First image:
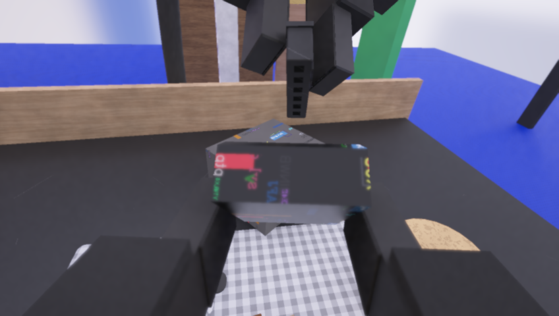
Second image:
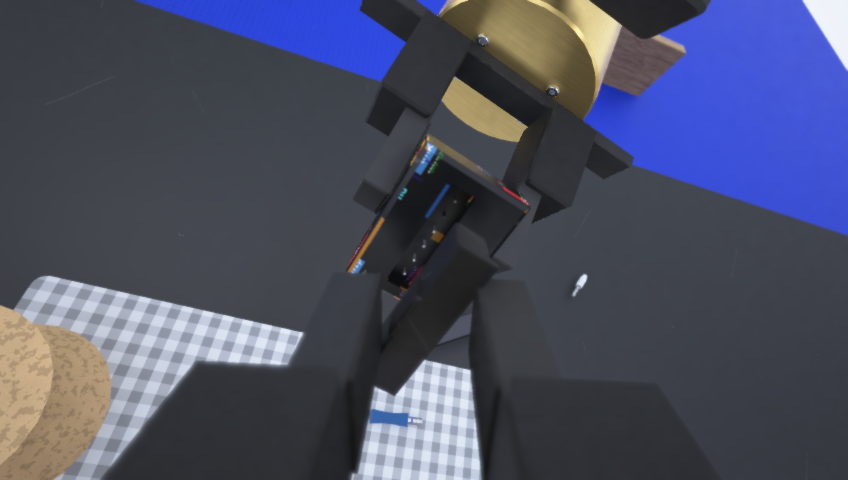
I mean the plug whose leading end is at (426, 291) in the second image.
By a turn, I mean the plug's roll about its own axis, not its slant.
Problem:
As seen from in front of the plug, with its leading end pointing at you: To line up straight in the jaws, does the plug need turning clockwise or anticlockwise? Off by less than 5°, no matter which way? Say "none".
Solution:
Clockwise
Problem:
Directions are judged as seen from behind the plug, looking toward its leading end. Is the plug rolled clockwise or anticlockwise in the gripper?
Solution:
Clockwise
